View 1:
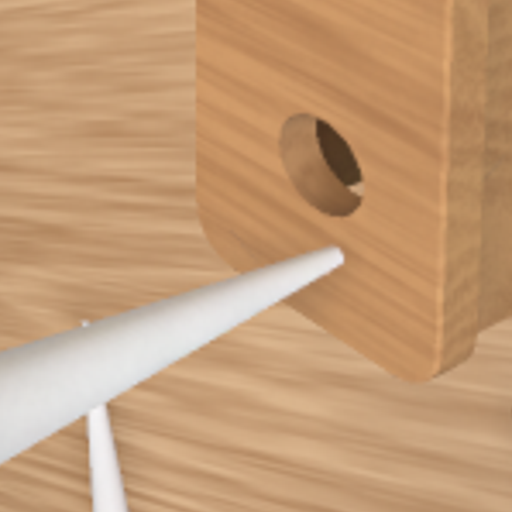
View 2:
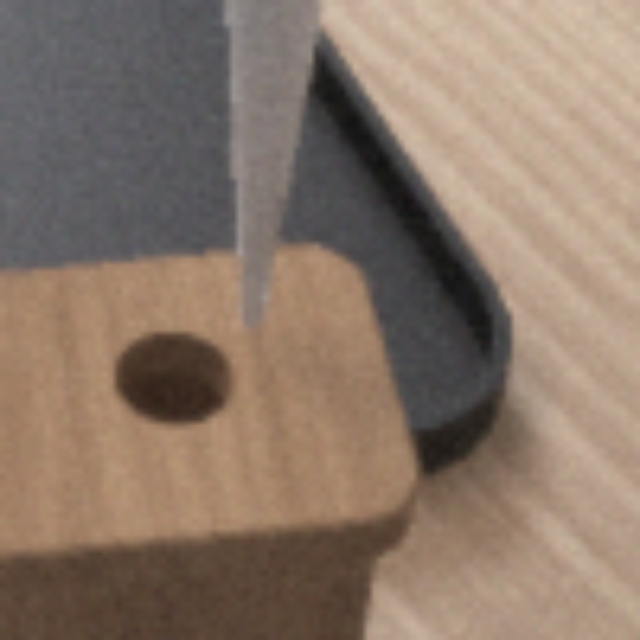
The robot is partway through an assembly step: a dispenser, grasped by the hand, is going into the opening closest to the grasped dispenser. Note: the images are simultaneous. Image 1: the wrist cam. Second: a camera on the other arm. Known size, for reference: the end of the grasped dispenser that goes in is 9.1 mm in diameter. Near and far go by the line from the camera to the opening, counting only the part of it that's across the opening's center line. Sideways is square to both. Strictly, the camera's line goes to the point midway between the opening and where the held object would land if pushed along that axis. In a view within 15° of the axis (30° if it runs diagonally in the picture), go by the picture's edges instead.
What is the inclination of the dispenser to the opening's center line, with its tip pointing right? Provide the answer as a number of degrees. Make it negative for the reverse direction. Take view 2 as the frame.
1
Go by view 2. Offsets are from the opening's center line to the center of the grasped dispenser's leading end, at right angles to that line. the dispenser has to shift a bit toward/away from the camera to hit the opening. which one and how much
toward, 5.3 mm
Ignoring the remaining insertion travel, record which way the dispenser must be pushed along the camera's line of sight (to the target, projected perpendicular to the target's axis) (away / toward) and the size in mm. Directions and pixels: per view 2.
Toward, 5.3 mm
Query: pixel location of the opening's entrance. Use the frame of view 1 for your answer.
(320, 165)
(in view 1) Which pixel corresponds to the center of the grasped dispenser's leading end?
(335, 255)
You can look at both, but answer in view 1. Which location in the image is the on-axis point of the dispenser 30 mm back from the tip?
(102, 359)
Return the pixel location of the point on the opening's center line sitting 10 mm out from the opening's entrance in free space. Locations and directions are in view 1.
(247, 196)
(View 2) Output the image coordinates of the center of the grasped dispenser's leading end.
(251, 322)
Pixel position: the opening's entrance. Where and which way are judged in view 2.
(174, 377)
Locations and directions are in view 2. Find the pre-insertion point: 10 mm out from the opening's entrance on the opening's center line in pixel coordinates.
(180, 300)
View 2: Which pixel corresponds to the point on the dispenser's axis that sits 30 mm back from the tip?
(269, 74)
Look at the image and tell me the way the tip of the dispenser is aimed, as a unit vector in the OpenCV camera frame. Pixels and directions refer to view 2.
[0.05, 0.72, 0.70]
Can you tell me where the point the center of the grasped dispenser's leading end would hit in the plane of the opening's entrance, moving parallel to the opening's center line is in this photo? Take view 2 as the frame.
(250, 337)
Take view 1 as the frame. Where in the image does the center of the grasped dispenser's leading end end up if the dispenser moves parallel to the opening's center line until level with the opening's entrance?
(349, 248)
